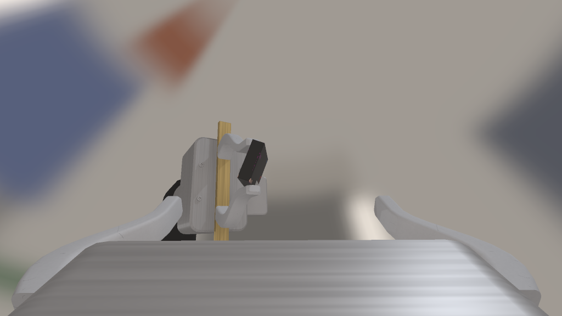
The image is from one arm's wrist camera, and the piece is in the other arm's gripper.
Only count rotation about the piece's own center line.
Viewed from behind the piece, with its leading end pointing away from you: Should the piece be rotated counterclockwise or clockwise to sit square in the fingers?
Clockwise
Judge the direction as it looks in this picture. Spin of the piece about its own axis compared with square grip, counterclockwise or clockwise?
Clockwise
